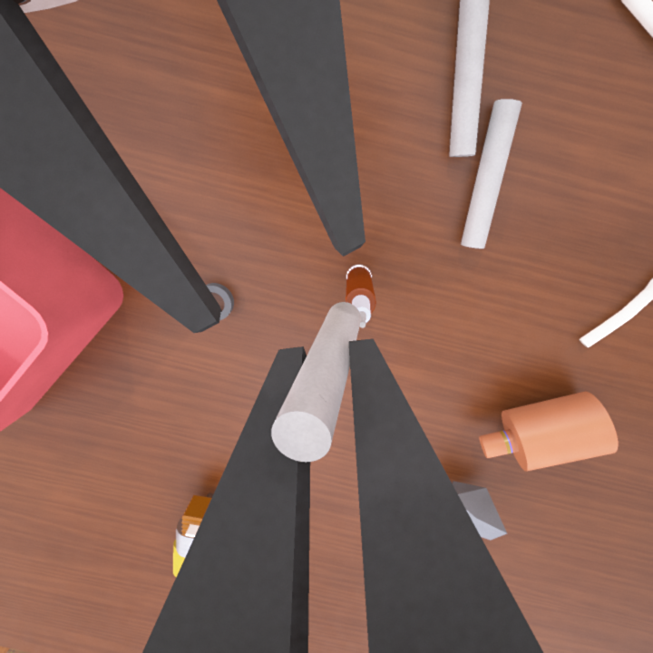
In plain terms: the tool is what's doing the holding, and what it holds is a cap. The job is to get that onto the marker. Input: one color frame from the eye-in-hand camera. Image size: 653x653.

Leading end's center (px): (344, 317)
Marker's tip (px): (362, 324)
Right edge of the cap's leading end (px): (361, 318)
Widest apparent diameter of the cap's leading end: 33 px
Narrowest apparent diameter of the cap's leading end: 31 px
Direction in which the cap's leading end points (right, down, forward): [0.17, -0.37, 0.91]
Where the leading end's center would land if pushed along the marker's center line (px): (344, 311)
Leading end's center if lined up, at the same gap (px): (362, 331)
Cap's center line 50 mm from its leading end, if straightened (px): (339, 410)
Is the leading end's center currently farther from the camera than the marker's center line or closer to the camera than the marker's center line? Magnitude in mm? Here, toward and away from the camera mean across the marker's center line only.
Closer, 4.8 mm
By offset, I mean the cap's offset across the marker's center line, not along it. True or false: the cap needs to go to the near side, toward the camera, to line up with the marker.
False
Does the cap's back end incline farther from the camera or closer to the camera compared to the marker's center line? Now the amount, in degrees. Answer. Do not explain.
Farther, 0.7 degrees
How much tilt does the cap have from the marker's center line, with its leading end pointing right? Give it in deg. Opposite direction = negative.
6.3
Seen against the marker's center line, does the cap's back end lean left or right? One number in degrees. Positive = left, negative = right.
6.3
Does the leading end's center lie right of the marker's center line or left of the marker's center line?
Left
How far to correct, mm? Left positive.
-5.6 mm
